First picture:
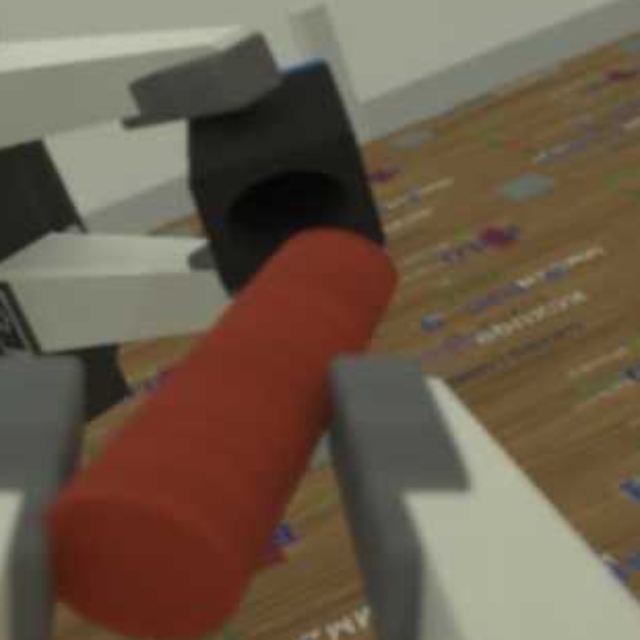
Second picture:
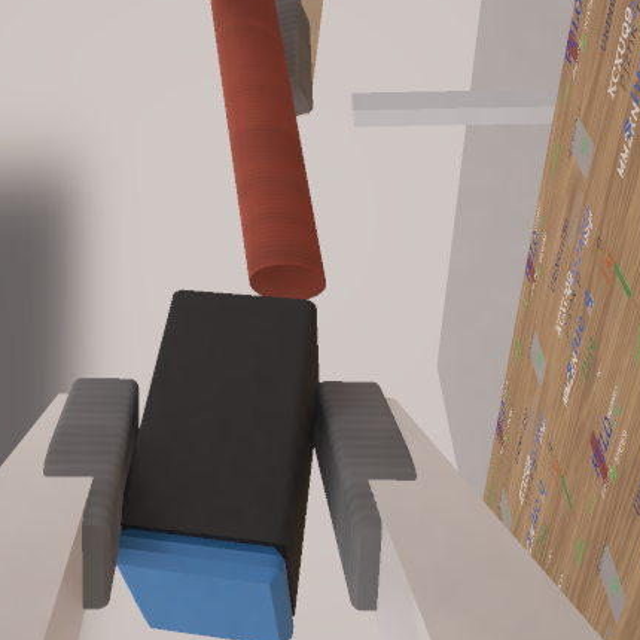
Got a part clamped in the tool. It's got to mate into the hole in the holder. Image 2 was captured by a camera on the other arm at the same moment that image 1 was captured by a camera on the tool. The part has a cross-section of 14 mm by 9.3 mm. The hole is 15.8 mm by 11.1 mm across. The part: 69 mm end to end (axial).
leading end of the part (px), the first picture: (337, 270)
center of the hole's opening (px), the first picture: (288, 213)
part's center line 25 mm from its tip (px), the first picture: (288, 342)
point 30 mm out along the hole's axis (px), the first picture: (311, 335)
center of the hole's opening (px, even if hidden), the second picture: (250, 344)
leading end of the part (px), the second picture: (288, 283)
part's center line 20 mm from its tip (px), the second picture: (268, 156)
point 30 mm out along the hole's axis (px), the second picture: (281, 167)
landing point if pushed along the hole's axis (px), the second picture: (276, 363)
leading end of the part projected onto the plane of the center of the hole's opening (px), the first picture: (325, 225)
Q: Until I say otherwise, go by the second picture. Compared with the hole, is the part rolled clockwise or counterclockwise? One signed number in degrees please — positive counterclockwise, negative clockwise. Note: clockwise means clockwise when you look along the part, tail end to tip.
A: -25
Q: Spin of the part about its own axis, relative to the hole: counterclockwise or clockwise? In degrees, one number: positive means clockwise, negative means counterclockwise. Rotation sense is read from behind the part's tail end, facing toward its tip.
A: 25
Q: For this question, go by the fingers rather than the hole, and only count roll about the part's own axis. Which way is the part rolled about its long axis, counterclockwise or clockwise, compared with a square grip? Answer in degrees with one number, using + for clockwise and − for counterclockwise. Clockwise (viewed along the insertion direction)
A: 8
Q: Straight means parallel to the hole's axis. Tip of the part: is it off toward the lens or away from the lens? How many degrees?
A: Away from the lens, 12°
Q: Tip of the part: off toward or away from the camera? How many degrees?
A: Away, 12°
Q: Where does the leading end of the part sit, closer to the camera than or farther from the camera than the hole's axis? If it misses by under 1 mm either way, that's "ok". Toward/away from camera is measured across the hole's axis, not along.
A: farther
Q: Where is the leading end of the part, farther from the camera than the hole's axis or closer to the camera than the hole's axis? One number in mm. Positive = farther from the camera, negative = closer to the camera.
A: 3.5
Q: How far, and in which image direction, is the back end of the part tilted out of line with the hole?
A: 16° to the left
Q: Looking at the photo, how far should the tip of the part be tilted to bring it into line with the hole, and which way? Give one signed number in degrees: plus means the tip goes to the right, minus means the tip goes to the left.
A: -16°
